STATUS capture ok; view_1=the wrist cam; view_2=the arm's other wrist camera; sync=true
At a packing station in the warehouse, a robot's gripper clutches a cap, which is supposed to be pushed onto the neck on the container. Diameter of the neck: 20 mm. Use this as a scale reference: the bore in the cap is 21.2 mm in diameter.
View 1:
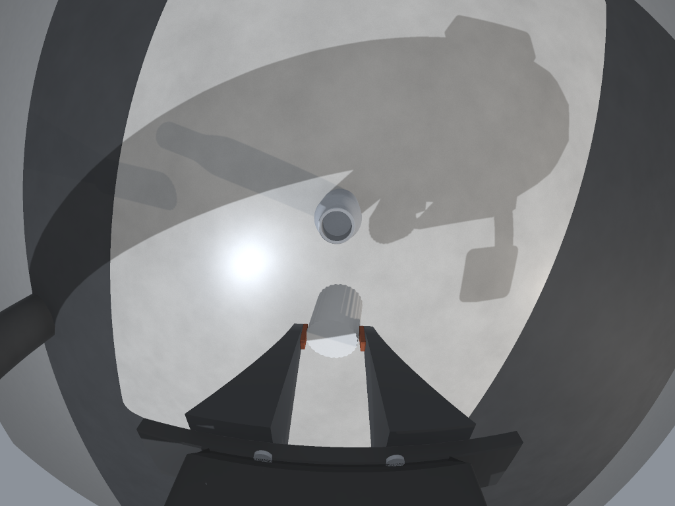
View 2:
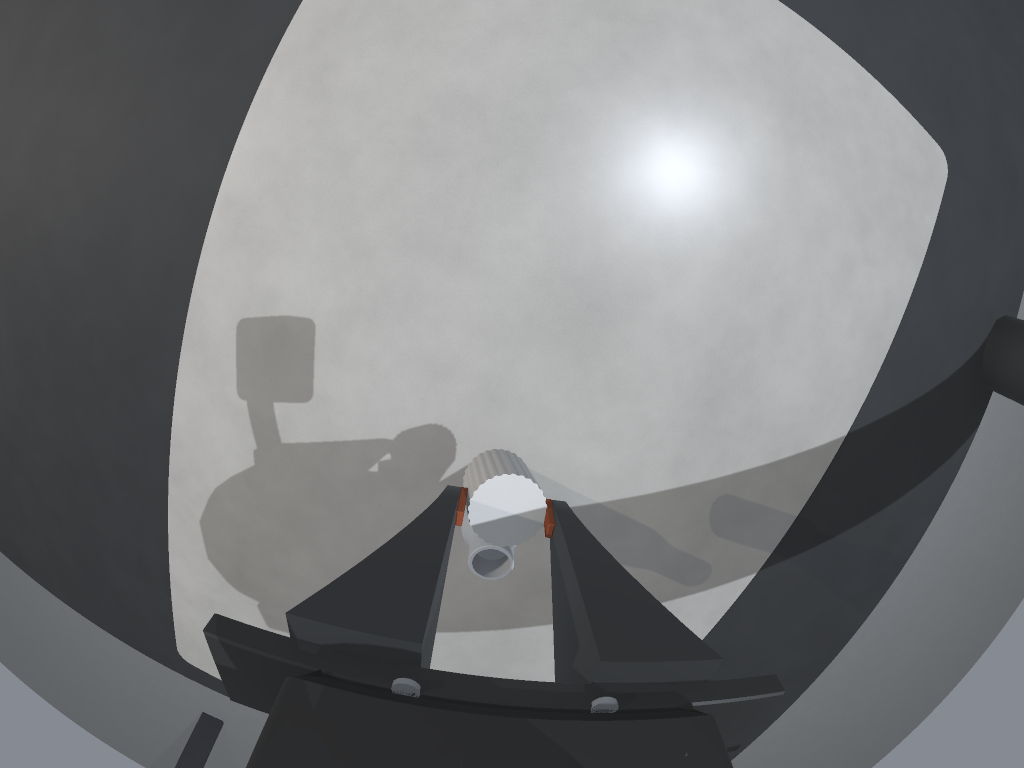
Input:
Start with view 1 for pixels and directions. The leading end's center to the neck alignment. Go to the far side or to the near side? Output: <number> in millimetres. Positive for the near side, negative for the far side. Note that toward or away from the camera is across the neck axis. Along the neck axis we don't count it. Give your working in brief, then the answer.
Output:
View 1: leading end at [339, 302], neck at [336, 226]
View 2: leading end at [496, 480], neck at [491, 563]
Let g be the gap along the axis, d the offset away from view 1's camera, and s the offset to the right in view 1
s ≈ 5.6 mm
In view 1 it looks 42.2 mm out along the axis: 0.19 g + 0.98 d - 0.09 s = 42.2
In view 2 it looks -31.7 mm out along the axis: 0.63 g - 0.76 d - 0.12 s = -31.7
Solving: g = 2.7 mm, d = 43.1 mm
So: 43.1
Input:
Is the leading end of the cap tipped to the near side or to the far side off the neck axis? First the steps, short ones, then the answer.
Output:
If it were straight, the cap would be seen about 25° from end-on
It's seen about 37° from end-on
Its back end leans 37 - 25 = 12° to the far side, so its leading end points to the near side
So: near side
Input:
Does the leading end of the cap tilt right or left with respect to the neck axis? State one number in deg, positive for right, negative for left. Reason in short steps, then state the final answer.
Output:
Leading end at [339, 302]
30 mm back along its center line: [331, 338]
If it were straight, that would be at [338, 329]
The difference has a component of 5.8 px left
At about 2.07 px/mm, that's 5.8 / 2.07 = 2.8 mm
Its back end leans asin(2.8 / 30) = 5° that way, so its leading end points right
So: 5
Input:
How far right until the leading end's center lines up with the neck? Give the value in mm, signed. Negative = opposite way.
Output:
-5.6
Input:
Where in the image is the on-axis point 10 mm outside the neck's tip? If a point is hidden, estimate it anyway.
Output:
[335, 229]
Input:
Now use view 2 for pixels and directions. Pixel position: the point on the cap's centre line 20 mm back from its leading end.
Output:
[503, 499]
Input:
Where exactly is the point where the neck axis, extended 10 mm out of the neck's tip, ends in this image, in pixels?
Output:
[490, 578]
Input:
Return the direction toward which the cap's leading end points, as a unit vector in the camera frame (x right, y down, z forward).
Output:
[-0.15, -0.13, 0.98]
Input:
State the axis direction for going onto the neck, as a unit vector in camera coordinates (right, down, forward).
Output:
[-0.02, -0.30, 0.95]
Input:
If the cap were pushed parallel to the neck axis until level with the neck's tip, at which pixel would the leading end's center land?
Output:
[496, 477]
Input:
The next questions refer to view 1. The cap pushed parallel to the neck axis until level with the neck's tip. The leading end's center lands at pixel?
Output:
[340, 300]
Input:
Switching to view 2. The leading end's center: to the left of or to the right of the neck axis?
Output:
right
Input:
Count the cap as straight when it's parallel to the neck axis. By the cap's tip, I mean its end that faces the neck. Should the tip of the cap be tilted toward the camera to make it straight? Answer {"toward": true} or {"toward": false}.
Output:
{"toward": true}
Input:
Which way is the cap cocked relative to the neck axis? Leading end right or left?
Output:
left
